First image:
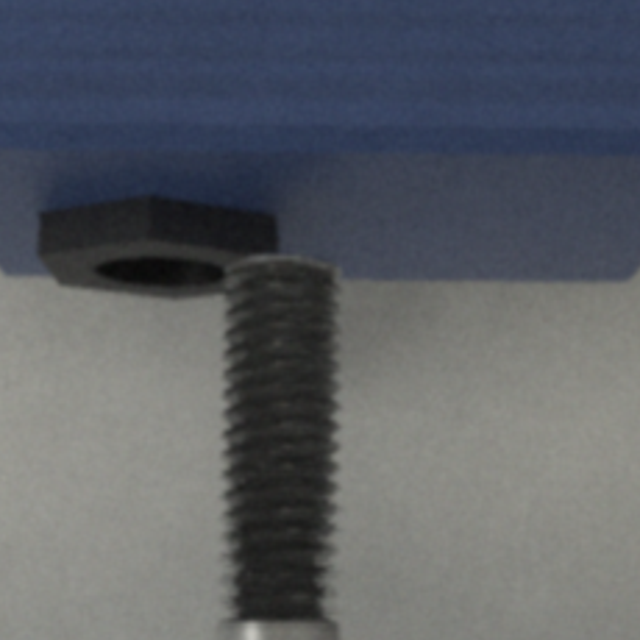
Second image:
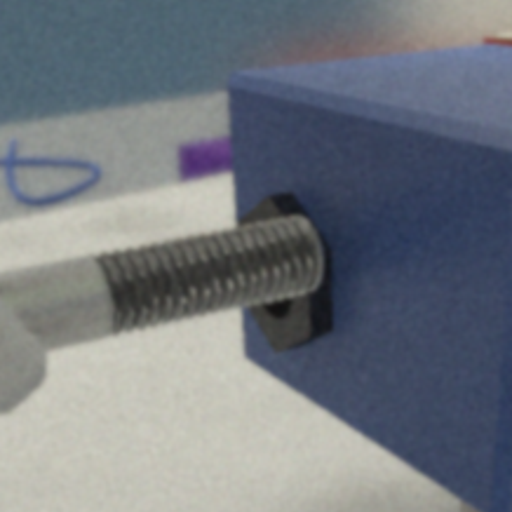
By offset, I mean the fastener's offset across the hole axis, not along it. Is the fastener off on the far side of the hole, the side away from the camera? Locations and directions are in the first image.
No

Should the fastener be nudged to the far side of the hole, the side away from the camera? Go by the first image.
Yes

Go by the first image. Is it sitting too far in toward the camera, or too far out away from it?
Too far in toward the camera

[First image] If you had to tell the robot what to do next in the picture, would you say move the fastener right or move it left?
I'd say move it left.

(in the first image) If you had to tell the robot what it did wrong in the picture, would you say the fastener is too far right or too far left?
I'd say it's too far right.

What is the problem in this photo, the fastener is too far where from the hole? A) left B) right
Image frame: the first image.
B
